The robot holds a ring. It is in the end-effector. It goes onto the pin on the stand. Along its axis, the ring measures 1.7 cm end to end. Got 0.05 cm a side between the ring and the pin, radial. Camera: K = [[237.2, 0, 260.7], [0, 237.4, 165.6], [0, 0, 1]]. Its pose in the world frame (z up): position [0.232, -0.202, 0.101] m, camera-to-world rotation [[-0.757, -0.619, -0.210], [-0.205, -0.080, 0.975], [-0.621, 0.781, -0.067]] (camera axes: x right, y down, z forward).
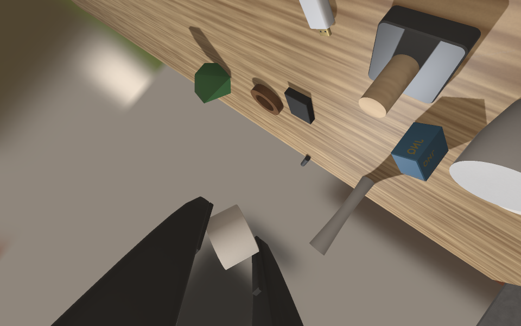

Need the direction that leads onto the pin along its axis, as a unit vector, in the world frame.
[0.00, 0.00, -1.00]
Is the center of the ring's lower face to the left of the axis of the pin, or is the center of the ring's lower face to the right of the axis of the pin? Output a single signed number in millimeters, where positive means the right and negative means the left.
-11.9
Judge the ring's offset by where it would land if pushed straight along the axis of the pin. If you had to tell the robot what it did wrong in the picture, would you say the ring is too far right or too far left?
I'd say it's too far left.
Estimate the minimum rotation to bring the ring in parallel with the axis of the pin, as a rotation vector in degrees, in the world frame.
[-4, -27, 0]
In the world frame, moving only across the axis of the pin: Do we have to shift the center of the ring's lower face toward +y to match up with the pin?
No
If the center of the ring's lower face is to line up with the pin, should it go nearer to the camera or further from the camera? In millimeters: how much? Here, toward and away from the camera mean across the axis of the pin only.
1.2 mm nearer
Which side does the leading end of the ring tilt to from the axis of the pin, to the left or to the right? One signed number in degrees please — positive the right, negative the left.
24
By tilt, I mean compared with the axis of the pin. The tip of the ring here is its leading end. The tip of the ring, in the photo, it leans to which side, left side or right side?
right
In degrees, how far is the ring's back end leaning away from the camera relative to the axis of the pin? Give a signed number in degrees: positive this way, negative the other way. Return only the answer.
-14
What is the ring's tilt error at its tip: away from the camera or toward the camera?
The tip is off by 14° away from the camera.
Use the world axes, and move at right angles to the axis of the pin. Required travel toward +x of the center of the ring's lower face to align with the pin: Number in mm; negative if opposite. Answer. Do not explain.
-10.6
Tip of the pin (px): (371, 107)
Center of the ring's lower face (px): (247, 227)
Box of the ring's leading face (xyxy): [236, 204, 259, 251]
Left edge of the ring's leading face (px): (236, 204)
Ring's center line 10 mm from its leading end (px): (228, 237)
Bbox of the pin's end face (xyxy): [358, 97, 386, 117]
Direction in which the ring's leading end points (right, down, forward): [0.88, -0.42, 0.22]
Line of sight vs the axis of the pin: 61 deg
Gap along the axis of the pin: 82.5 mm
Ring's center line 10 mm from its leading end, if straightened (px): (234, 244)
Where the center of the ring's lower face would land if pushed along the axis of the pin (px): (350, 95)
